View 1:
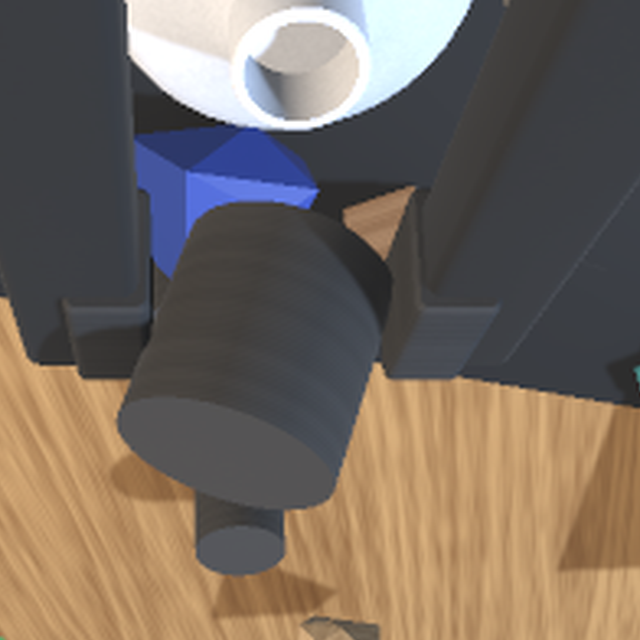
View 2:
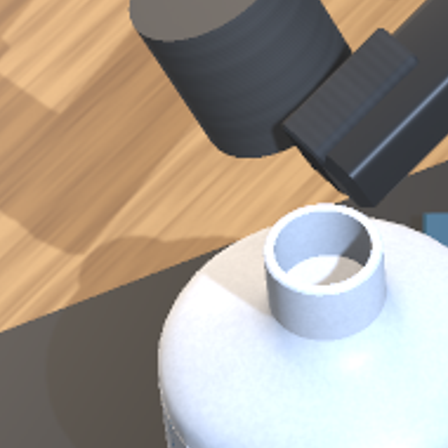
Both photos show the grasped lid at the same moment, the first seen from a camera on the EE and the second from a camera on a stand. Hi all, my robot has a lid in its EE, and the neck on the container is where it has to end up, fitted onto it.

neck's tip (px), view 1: (301, 73)
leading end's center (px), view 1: (290, 267)
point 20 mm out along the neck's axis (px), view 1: (312, 176)
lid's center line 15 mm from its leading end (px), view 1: (250, 381)
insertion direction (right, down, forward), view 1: [-0.01, -0.80, 0.60]
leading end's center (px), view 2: (282, 97)
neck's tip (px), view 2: (323, 247)
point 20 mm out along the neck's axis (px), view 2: (315, 158)
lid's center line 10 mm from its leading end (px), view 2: (251, 49)
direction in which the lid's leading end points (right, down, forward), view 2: [0.42, 0.65, 0.63]
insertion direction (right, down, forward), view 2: [0.04, 0.64, 0.77]
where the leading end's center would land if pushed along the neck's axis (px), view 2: (296, 244)
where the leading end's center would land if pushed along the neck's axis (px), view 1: (275, 90)
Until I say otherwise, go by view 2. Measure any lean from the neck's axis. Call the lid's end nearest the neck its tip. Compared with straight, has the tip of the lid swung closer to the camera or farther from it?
closer
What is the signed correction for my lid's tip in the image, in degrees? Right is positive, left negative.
-22°
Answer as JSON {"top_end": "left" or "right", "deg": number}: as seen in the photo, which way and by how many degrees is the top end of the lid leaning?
{"top_end": "left", "deg": 22}
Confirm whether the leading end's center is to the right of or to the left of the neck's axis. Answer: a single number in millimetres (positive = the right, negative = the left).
-3.9
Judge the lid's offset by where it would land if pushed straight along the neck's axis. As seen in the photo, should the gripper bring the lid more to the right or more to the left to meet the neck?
It should bring it more to the right.
